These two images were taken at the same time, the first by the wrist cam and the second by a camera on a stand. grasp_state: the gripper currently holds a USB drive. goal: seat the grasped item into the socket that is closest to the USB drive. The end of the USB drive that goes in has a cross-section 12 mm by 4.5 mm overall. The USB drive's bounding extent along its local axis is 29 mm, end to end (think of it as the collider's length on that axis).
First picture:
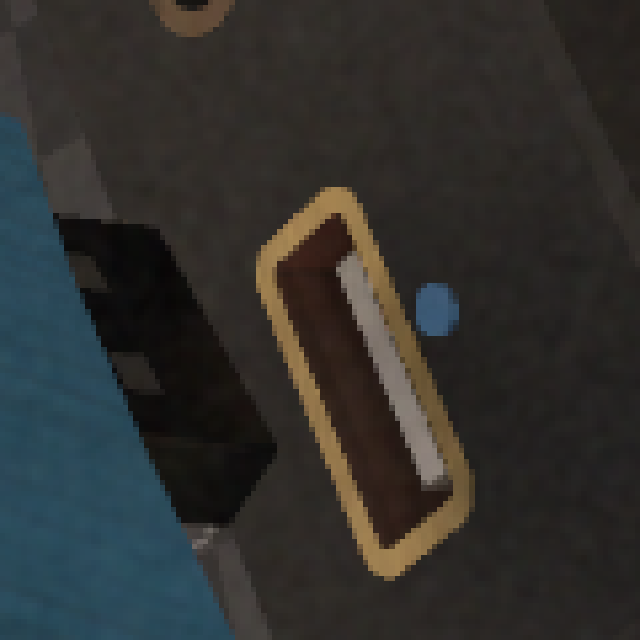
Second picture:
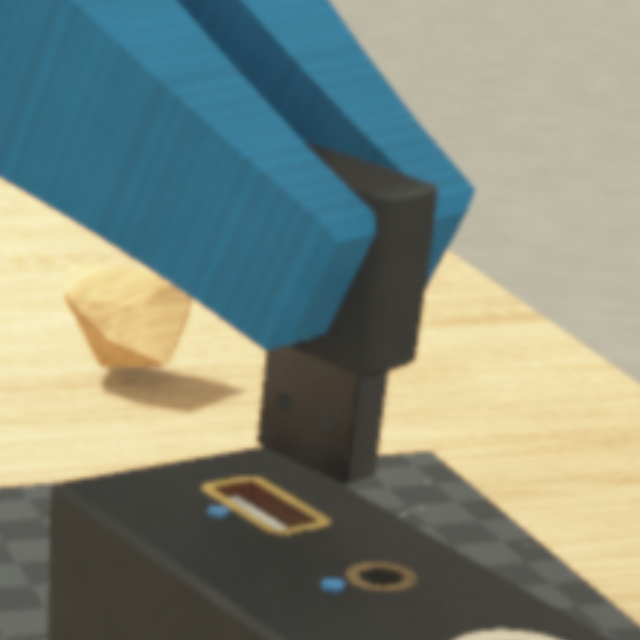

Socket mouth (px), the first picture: [361, 378]
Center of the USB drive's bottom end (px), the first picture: [193, 373]
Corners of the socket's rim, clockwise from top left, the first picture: [270, 270], [340, 207], [458, 493], [383, 555]
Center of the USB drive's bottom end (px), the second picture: [315, 459]
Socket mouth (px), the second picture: [264, 504]
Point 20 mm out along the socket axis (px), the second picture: [275, 309]
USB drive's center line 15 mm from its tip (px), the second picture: [332, 315]
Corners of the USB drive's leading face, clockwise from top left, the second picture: [254, 444], [285, 433], [377, 475], [345, 486]
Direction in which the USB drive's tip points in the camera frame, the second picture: [-0.04, 0.90, 0.44]
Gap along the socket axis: 4.9 mm
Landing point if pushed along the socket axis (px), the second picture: [312, 506]
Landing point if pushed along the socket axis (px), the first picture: [283, 374]
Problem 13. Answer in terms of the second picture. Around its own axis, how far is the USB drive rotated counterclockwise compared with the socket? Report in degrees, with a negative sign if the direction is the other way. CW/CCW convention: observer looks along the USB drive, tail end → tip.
14
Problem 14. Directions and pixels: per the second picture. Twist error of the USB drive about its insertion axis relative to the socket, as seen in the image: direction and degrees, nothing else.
counterclockwise 14°
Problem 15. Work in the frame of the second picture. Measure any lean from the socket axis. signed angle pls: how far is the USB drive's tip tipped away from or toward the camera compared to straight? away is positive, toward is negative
+3°
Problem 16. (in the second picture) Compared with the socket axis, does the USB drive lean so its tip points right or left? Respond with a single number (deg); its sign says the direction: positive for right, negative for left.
-3
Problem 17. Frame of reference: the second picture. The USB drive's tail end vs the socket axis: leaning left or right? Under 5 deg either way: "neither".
neither
